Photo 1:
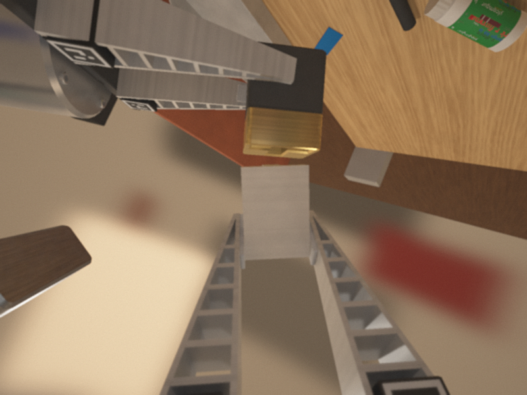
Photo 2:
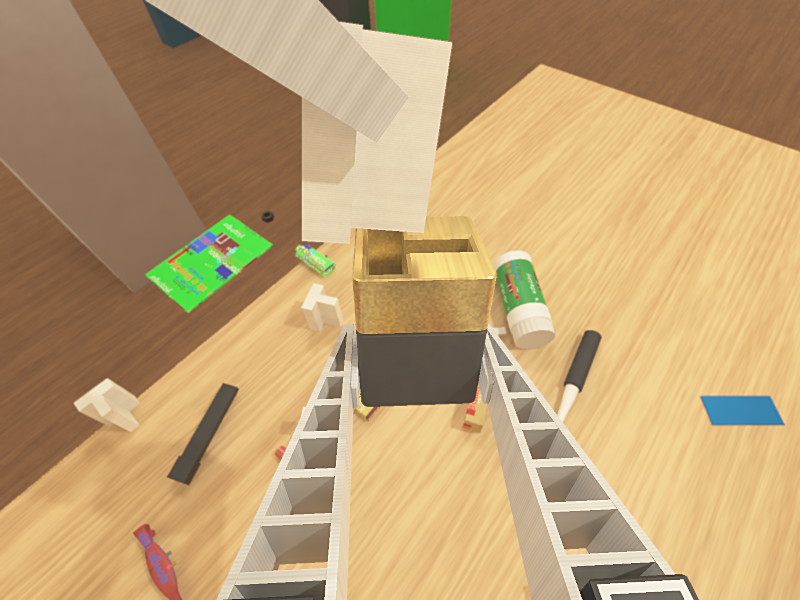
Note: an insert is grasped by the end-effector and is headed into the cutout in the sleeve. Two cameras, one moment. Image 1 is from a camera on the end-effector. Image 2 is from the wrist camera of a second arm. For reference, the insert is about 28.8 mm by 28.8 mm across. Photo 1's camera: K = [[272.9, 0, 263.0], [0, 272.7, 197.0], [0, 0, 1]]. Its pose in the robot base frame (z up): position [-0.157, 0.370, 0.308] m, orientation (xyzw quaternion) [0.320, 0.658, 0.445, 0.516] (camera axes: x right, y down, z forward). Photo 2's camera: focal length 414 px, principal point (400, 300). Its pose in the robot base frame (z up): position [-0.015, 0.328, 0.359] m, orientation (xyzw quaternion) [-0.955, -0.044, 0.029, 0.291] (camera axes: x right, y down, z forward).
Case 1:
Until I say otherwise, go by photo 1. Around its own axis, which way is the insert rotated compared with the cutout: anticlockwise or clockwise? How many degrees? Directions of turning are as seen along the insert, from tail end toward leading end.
anticlockwise, 3 degrees

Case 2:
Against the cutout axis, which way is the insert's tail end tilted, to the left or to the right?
right

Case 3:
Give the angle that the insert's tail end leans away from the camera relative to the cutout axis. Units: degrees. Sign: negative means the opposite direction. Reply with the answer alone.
+7

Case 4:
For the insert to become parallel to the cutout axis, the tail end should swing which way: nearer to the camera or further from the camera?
nearer

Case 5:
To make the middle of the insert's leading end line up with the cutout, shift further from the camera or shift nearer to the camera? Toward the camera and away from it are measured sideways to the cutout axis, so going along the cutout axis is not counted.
further

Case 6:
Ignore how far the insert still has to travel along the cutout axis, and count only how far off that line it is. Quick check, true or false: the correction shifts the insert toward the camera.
False

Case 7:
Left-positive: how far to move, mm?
-2.4 mm

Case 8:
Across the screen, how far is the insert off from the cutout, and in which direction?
2.4 mm to the left

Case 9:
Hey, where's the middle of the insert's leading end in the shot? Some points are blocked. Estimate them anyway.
(272, 165)

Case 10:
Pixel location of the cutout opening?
(277, 152)

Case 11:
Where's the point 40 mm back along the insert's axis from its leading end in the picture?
(274, 246)

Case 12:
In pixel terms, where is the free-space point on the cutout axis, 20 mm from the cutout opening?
(275, 190)

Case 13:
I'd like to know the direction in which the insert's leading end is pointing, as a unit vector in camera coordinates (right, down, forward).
[-0.03, -0.99, -0.15]

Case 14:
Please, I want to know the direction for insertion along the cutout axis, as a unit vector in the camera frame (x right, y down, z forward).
[0.06, -1.00, -0.02]

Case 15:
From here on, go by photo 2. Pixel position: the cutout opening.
(419, 243)

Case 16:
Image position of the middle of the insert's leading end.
(365, 223)

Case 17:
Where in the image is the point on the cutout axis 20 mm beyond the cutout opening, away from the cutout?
(422, 171)

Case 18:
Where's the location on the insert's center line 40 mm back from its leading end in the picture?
(379, 37)

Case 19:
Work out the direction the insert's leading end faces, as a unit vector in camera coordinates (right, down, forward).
[-0.11, 0.87, 0.48]

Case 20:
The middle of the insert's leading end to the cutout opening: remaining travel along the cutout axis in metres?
0.0085 m

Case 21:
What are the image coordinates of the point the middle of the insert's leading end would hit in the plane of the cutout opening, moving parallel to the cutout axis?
(366, 252)

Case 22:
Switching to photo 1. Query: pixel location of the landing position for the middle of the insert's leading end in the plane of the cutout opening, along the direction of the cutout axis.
(273, 147)

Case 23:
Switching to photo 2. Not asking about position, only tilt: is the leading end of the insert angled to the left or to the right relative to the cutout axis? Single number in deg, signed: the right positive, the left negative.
-6

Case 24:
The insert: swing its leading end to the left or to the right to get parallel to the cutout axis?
right
